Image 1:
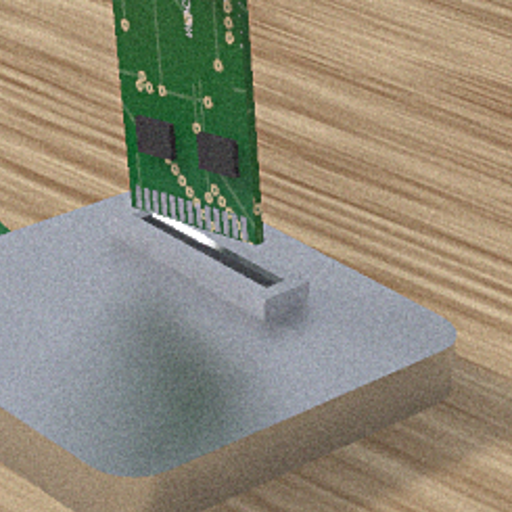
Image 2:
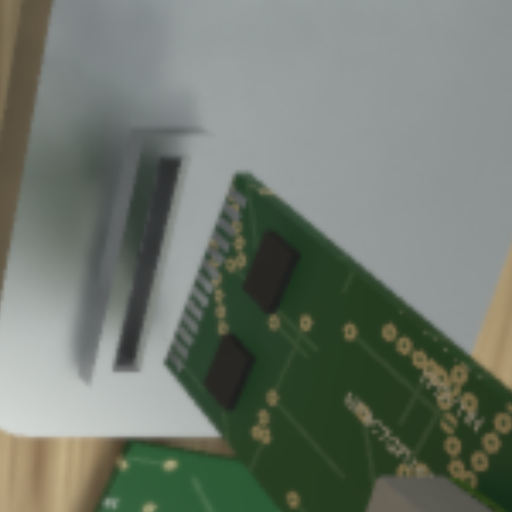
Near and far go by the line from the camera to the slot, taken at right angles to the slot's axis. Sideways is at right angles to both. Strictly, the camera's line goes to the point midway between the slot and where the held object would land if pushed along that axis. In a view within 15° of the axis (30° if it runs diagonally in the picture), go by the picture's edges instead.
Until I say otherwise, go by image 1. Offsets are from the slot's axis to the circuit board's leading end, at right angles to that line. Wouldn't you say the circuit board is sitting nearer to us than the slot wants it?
Yes
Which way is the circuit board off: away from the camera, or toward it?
toward
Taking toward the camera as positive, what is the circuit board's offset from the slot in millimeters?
3.6 mm
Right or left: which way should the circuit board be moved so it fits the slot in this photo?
right
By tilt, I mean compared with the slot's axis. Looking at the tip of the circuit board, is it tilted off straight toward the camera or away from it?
Toward
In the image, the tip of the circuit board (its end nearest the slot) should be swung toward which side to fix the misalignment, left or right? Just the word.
left
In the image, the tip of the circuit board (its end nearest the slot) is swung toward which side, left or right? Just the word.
right
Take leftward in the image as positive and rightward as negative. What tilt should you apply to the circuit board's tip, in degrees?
6°
